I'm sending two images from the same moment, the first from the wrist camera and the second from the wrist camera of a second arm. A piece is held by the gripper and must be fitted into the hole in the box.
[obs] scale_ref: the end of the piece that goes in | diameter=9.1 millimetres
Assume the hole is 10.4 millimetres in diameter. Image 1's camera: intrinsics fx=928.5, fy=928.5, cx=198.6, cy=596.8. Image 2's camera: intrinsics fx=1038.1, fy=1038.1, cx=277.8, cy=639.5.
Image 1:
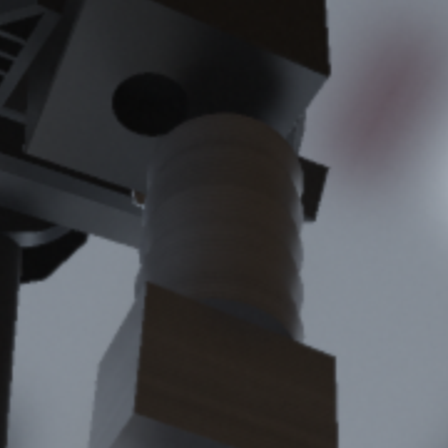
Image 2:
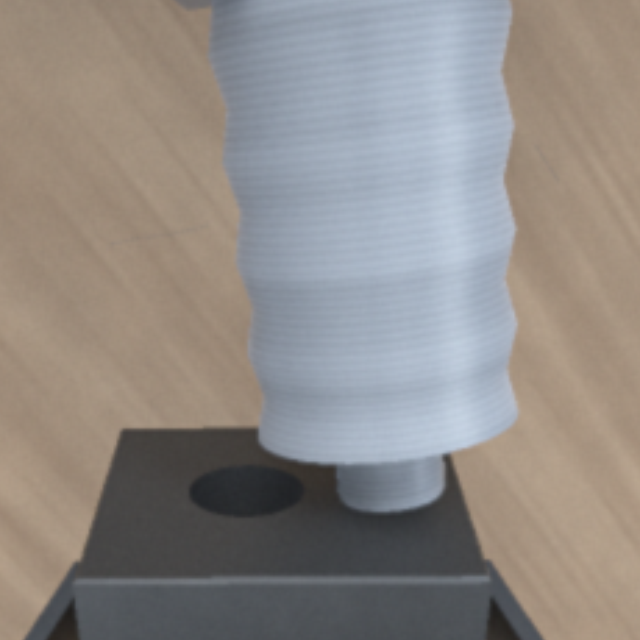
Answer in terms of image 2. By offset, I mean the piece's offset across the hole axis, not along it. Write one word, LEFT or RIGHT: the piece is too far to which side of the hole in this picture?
RIGHT
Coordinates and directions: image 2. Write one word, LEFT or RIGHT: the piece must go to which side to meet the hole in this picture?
LEFT
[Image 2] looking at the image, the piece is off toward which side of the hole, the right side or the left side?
the right side
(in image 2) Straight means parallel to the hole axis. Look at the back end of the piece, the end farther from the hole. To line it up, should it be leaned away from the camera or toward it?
Toward it
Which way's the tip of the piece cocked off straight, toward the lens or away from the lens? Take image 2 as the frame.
Toward
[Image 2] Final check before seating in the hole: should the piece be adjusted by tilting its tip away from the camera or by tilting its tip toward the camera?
It should be adjusted by tilting its tip 7° away from the camera.
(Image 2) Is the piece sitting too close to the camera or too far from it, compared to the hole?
Too close
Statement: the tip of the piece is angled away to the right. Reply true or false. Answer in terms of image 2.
true
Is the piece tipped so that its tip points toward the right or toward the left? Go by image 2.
Its tip points toward the right.
